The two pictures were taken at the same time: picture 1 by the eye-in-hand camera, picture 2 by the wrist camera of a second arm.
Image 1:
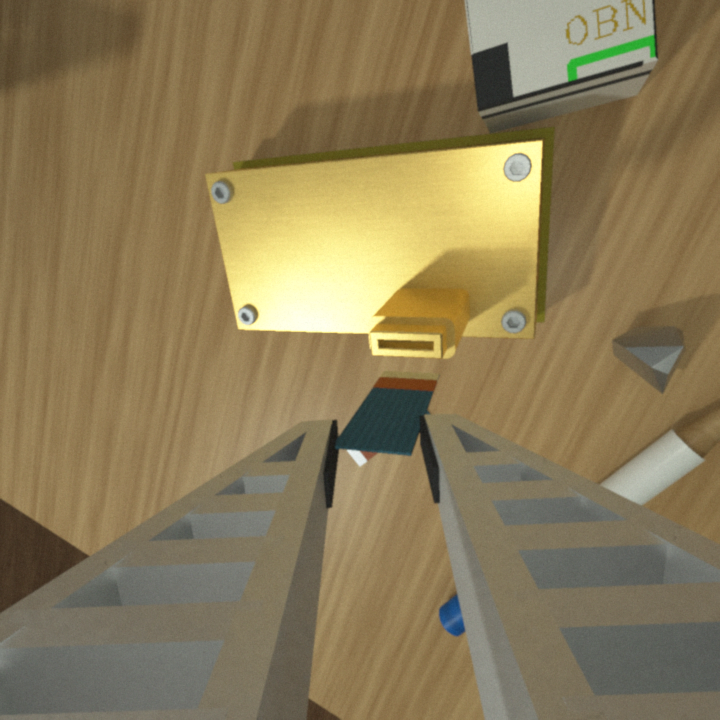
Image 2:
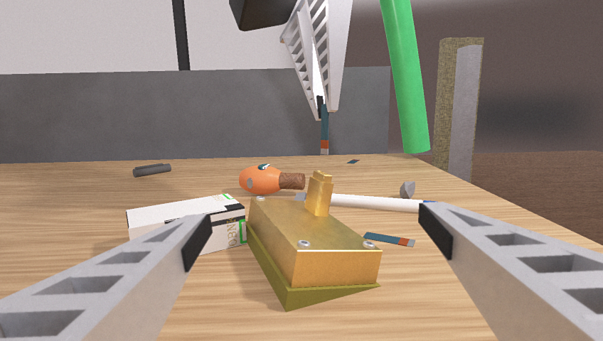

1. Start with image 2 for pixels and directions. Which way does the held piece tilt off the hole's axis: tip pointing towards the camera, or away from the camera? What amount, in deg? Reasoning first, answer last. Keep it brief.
If it were straight, the held piece would be seen about 86° from end-on
It's seen about 87° from end-on
Its tail end leans 87 - 86 = 1° away from the camera, so its tip points towards the camera
Final answer: Towards, 1°
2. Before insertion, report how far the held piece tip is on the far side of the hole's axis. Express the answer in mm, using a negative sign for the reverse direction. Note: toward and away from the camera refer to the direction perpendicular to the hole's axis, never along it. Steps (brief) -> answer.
Image 2: tip at [324, 154], hole at [322, 172]
Image 1: tip at [411, 373], hole at [405, 345]
Let g be the gap along the axis, d the offset away from image 2's camera, and s the offset to the right in image 2
s ≈ -1.3 mm
In image 2 it looks 13.1 mm out along the axis: 0.99 g + 0.13 d = 13.1
In image 1 it looks 4.4 mm across the axis (right is positive): 0.99 d + 0.13 s = 4.4
Solving: g = 12.6 mm, d = 4.6 mm
Final answer: 4.6
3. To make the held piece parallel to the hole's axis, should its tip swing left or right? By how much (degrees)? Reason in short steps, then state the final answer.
Tip at [324, 154]
30 mm back along its center line: [324, 111]
If it were straight, that would be at [331, 111]
The difference has a component of 7.0 px left
At about 1.44 px/mm, that's 7.0 / 1.44 = 4.9 mm
Its tail end leans asin(4.9 / 30) = 9° that way, so its tip points right
Final answer: Left, 9°
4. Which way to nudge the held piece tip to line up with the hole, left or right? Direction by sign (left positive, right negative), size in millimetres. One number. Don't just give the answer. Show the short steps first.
Tip at [324, 154], hole at [322, 172]
Gap along the axis ≈ 12.6 mm
Pushed straight in, it lands at [321, 171]
Its miss has a component of 1.8 px left
Scale that way ≈ 1.42 px/mm
Offset = 1.8 / 1.42 = 1.3 mm
Final answer: -1.3
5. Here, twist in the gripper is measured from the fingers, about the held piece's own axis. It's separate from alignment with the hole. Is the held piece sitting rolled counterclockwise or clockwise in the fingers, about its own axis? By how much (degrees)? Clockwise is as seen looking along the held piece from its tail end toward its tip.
Clockwise, 2°
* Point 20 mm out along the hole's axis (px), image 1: [379, 384]
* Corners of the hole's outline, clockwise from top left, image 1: [378, 340], [432, 342], [432, 350], [379, 348]
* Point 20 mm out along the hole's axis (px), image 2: [327, 144]
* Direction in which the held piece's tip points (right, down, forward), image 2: [-0.01, 0.99, 0.10]
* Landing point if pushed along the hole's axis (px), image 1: [424, 349]
